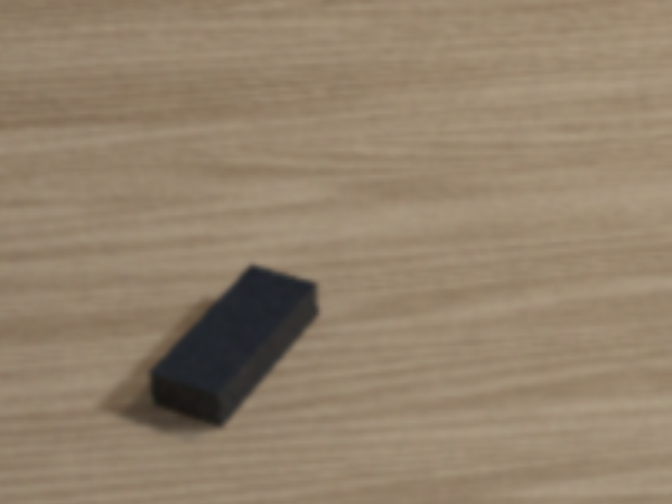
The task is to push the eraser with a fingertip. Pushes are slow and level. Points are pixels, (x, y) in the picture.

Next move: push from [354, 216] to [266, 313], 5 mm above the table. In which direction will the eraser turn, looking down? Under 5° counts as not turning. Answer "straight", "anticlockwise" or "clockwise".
straight
